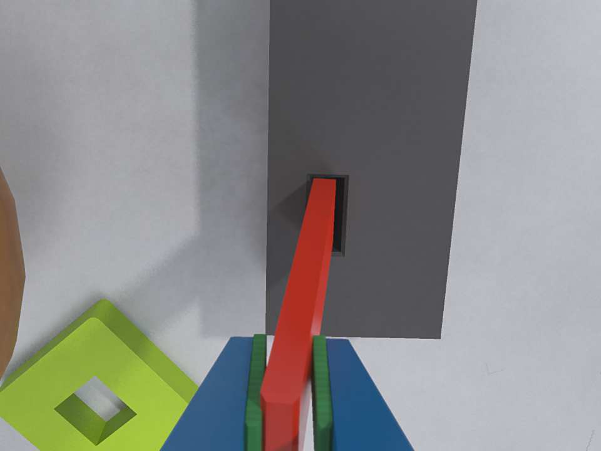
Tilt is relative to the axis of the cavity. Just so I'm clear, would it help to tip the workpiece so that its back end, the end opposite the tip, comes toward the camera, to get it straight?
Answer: Yes
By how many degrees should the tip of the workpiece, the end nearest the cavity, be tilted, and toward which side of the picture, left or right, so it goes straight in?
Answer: 7° to the left
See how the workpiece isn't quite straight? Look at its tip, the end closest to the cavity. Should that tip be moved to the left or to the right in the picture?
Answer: Left
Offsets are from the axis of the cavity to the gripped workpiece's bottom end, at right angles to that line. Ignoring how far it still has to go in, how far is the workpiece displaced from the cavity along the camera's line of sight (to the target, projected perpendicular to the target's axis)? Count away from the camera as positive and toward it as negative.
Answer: -2.0 mm
